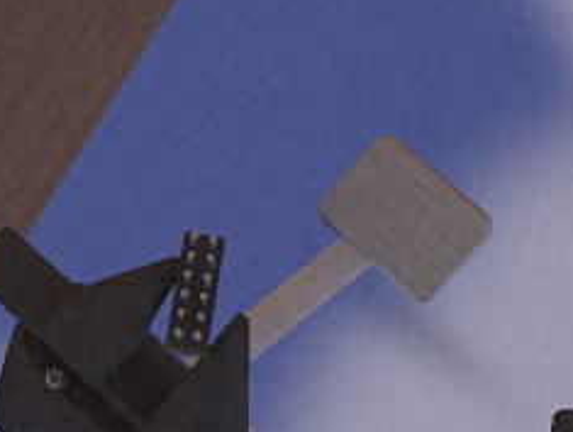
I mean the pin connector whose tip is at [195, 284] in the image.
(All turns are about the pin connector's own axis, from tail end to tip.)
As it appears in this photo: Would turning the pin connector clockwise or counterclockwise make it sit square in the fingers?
clockwise
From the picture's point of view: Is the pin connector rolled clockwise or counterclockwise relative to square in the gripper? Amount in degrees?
31.9° counterclockwise
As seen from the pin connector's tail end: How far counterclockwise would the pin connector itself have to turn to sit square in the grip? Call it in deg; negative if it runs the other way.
31.9
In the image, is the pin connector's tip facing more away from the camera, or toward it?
toward
